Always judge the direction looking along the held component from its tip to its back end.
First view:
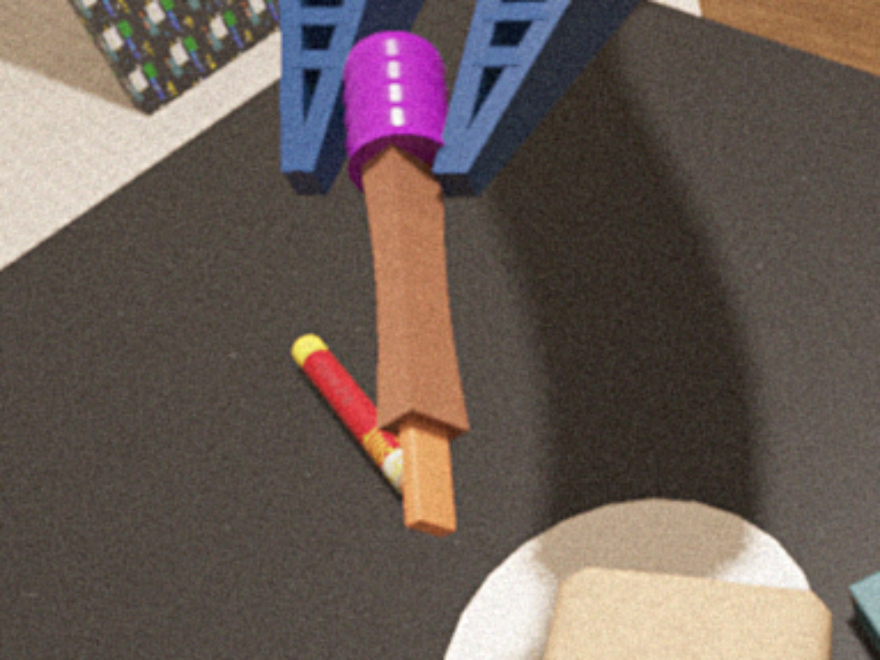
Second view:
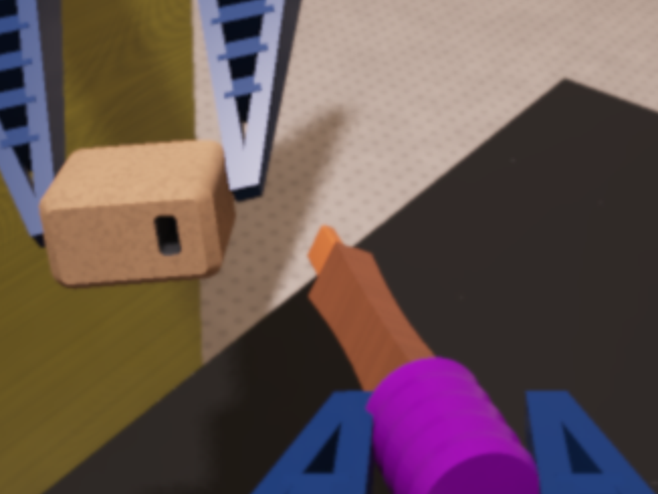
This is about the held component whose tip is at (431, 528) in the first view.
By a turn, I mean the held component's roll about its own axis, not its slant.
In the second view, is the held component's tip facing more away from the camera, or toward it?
Away
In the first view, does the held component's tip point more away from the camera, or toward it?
Toward
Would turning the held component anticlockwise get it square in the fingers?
No
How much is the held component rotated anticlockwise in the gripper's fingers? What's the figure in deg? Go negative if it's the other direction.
+28
